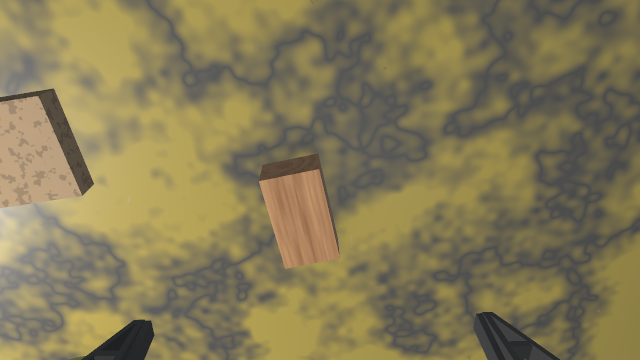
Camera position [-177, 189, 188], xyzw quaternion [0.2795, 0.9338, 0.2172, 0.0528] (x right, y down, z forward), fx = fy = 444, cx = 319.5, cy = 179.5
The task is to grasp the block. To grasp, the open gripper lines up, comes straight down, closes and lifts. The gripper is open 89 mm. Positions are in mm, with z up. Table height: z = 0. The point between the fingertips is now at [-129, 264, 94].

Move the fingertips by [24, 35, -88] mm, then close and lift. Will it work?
No
